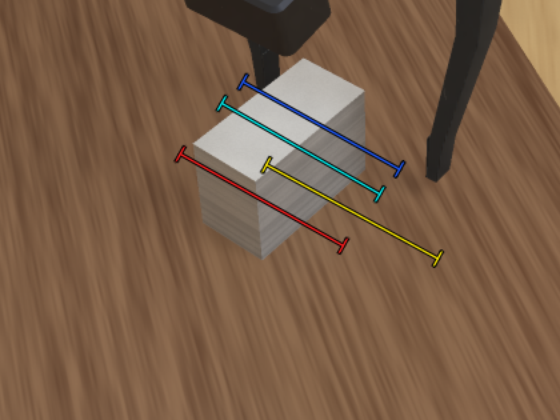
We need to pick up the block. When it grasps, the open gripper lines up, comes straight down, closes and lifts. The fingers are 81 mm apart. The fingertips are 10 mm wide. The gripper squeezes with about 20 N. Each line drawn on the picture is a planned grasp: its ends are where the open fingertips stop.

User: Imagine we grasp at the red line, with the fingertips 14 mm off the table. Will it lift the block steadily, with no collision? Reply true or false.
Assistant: true
